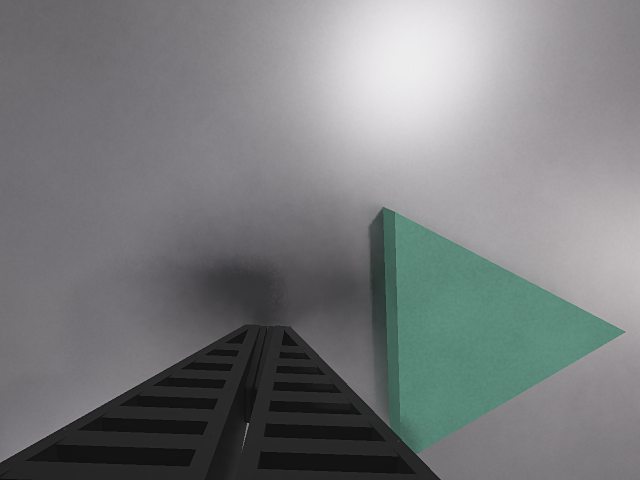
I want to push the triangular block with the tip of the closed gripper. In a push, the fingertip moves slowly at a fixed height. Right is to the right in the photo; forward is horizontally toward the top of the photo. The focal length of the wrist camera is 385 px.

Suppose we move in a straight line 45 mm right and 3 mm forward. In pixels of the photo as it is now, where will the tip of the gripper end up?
(440, 328)

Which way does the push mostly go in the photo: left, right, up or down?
right

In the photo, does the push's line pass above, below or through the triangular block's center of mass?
Through it

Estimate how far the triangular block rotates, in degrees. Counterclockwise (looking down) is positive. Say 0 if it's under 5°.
0
